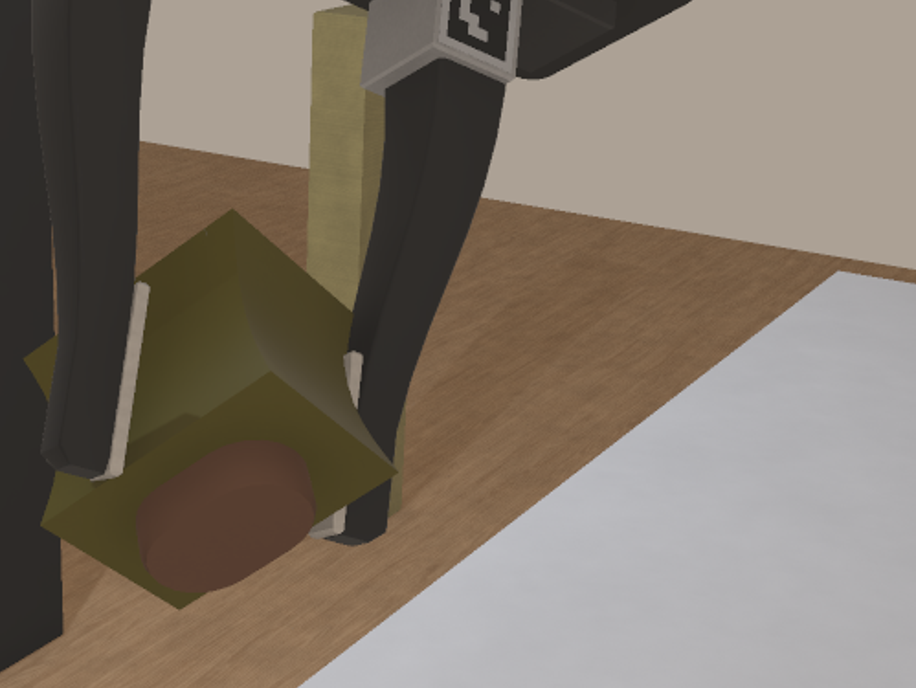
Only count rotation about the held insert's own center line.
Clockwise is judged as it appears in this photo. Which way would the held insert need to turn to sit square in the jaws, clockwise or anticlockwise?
anticlockwise

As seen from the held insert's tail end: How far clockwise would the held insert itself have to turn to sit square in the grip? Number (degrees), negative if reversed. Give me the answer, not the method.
21

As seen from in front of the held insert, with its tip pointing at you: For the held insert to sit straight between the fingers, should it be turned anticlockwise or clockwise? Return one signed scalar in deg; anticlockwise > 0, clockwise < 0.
21
